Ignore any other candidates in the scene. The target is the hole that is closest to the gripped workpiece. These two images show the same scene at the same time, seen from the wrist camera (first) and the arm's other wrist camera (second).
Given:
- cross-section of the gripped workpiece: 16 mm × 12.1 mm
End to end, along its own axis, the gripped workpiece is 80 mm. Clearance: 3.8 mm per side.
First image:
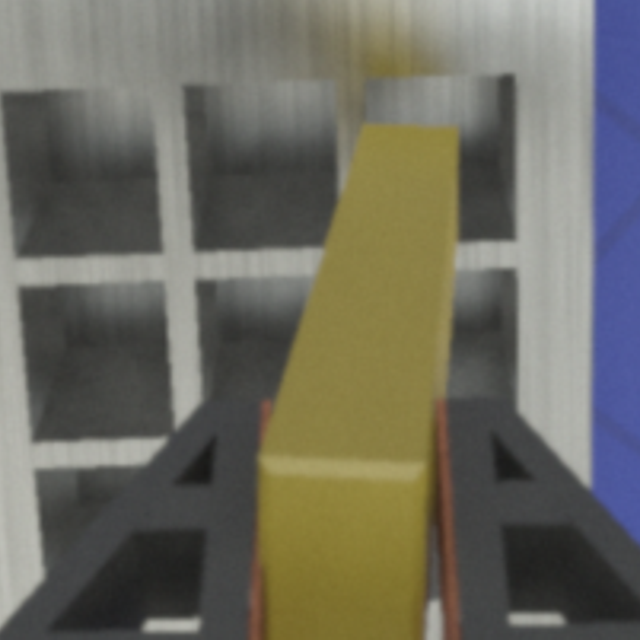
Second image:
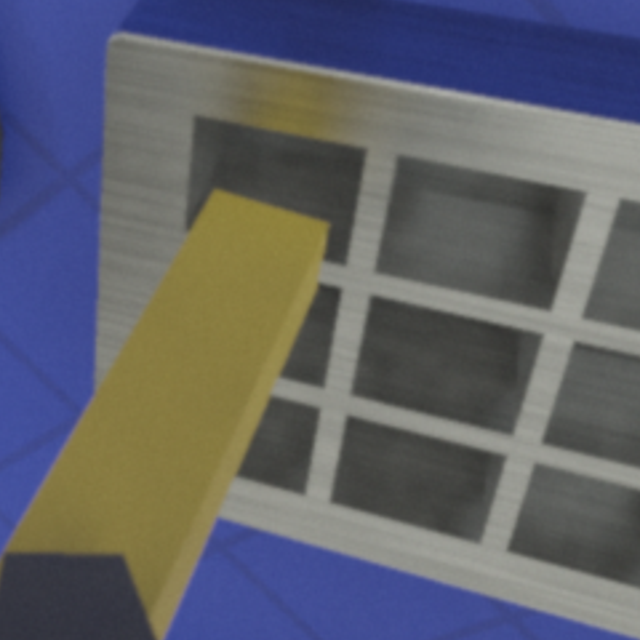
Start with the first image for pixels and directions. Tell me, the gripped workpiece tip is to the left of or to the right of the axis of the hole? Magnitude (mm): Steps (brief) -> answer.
Tip at (410, 183), hole at (442, 161)
Gap along the axis ≈ 4.3 mm
Pushed straight in, it lands at (409, 168)
Its miss has a component of 33.6 px to the left
Scale that way ≈ 7.61 px/mm
Offset = 33.6 / 7.61 = 4.4 mm
=> 4.4 mm left
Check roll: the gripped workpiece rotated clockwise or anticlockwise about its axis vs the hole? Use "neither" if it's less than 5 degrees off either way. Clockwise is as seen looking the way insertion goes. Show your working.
Across its tip, its midline runs from (370, 181) to (451, 184)
Matched to the hole, that would run from (370, 182) to (451, 183)
So it's rolled about 2° clockwise
=> neither
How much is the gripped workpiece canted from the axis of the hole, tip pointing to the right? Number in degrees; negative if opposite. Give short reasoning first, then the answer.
Tip at (410, 183)
50 mm back along its center line: (377, 369)
If it were straight, that would be at (432, 417)
The difference has a component of 49.2 px to the left
At about 10.69 px/mm, that's 49.2 / 10.69 = 4.6 mm
Its tail end leans asin(4.6 / 50) = 5° that way, so its tip points to the right
=> 5
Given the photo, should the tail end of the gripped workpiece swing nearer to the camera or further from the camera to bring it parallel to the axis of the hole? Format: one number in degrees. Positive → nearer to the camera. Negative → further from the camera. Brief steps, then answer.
If it were straight, the gripped workpiece would be seen about 25° from end-on
It's seen about 20° from end-on
Its tail end leans 25 - 20 = 5° nearer to the camera, so its tip points further from the camera
=> -5
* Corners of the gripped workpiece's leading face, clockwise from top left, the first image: (370, 127), (451, 130), (450, 238), (369, 235)
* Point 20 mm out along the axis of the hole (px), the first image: (452, 233)
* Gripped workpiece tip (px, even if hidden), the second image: (268, 235)
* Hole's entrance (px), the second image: (271, 191)
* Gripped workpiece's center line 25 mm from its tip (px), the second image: (204, 360)
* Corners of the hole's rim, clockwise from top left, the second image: (194, 114), (367, 148), (346, 266), (184, 230)
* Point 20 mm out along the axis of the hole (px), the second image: (238, 276)
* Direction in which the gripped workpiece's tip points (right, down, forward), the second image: [0.42, -0.56, 0.72]
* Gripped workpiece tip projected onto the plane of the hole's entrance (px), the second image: (274, 218)
